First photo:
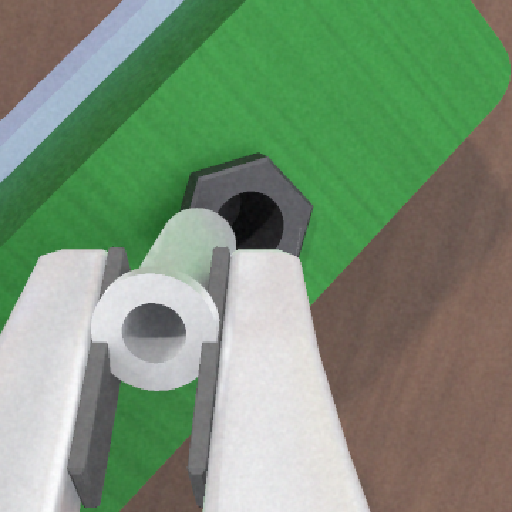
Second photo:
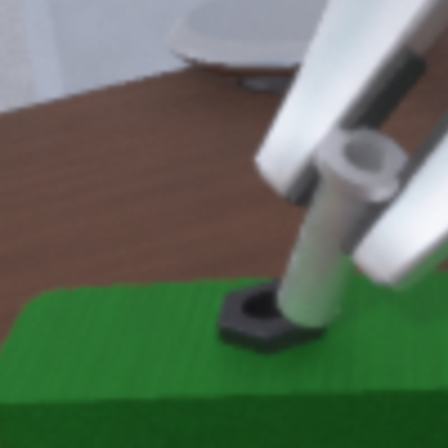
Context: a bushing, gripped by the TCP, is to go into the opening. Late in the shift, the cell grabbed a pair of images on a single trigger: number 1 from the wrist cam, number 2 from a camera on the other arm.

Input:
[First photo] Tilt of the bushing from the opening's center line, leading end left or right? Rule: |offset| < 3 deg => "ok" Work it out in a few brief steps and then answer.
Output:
Leading end at (198, 244)
20 mm back along its center line: (166, 309)
If it were straight, that would be at (264, 292)
The difference has a component of 92.4 px left
At about 10.26 px/mm, that's 92.4 / 10.26 = 9.0 mm
Its tail end leans asin(9.0 / 20) = 27° that way, so its leading end points right
Answer: right
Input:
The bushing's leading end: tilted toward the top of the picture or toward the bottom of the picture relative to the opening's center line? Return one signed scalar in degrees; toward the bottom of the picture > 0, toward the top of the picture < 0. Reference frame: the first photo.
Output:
-3
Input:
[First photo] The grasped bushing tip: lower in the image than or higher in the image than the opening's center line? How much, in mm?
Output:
0.6 mm lower
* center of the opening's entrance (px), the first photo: (248, 228)
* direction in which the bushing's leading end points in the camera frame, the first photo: [0.00, -0.31, 0.95]
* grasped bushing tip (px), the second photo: (307, 303)
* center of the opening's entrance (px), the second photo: (271, 304)
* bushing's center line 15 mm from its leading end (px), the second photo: (339, 222)
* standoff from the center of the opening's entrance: 2.0 mm
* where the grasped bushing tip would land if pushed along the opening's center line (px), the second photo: (308, 316)
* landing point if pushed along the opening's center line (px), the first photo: (192, 240)
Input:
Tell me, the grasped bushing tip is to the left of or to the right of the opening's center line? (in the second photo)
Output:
right
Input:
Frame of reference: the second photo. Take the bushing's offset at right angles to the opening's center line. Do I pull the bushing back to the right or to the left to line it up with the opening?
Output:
left
